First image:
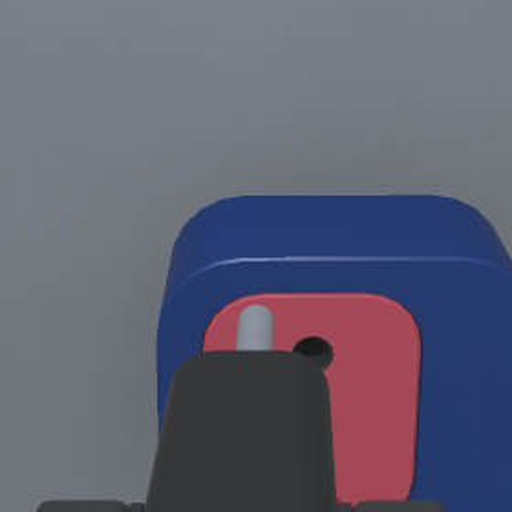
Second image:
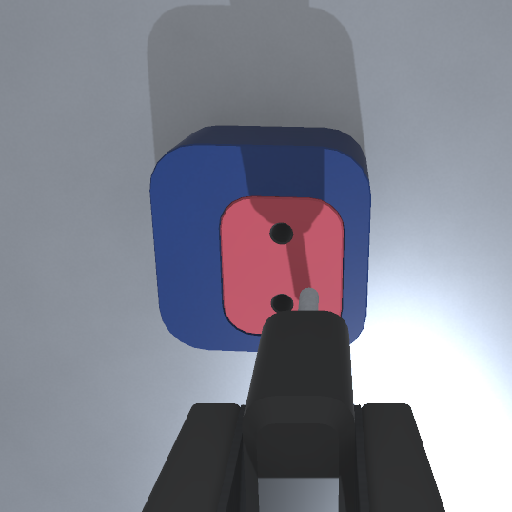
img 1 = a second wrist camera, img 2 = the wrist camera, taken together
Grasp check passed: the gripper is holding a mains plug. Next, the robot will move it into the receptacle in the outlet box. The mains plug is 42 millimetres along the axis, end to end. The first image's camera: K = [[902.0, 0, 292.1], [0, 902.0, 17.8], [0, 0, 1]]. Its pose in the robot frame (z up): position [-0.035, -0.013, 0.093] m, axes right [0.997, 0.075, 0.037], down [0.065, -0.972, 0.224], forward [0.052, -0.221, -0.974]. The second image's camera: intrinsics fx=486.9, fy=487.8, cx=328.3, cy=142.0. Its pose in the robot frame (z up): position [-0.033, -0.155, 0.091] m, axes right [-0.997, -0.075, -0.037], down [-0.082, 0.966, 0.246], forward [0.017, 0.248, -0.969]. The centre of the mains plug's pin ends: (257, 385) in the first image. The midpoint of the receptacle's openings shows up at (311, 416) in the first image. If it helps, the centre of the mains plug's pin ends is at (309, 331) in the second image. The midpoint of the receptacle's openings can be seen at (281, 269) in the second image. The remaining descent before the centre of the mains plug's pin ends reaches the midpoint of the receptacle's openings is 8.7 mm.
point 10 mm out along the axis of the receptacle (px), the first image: (315, 467)
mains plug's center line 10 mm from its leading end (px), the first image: (253, 440)
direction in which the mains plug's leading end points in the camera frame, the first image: [0.00, -0.24, 0.97]
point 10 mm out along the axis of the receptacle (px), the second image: (276, 291)
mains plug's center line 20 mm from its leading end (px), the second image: (305, 395)
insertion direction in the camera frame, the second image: [0.04, -0.25, 0.97]
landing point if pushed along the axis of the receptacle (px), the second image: (312, 310)
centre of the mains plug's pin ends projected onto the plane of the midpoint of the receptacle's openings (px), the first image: (257, 345)

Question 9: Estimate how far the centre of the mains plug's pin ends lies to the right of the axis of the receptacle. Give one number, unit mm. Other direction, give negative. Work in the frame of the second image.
9

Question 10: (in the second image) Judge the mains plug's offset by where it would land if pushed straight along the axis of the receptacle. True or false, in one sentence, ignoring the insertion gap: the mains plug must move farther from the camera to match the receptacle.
False, it must not move farther from the camera.

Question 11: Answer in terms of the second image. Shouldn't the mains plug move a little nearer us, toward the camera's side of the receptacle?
Yes

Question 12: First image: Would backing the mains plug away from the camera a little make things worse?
No
